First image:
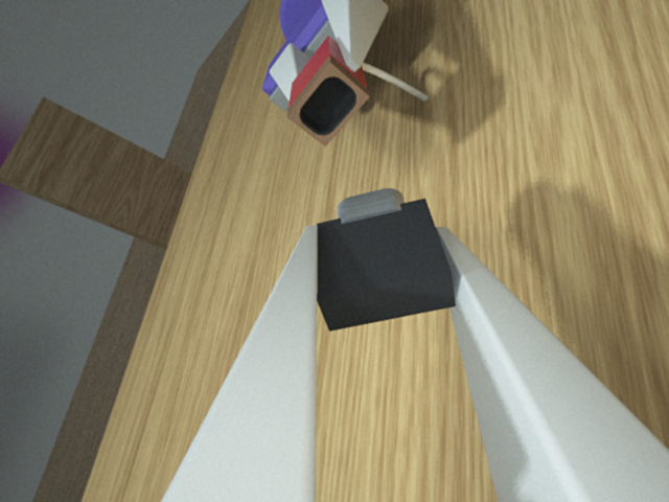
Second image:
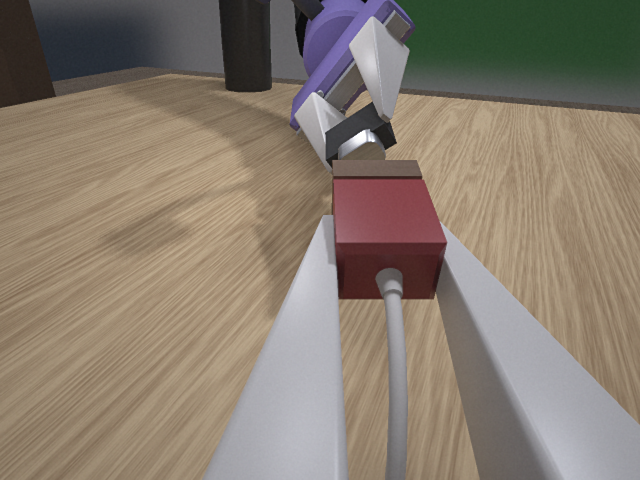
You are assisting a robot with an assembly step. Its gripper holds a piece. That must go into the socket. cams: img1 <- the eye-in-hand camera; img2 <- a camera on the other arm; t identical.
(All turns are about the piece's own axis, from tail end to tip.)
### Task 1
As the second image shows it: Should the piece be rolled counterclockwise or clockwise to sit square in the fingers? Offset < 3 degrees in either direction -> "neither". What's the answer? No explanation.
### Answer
Counterclockwise
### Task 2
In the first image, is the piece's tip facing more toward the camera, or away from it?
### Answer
Away
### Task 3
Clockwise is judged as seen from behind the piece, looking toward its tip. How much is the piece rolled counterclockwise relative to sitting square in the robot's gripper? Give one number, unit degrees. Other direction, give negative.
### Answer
17
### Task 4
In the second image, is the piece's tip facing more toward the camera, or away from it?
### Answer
Toward
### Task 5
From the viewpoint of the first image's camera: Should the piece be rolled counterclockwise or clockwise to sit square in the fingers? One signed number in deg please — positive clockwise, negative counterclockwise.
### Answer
17
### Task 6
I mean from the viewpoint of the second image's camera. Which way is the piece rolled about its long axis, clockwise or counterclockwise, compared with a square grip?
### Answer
Clockwise
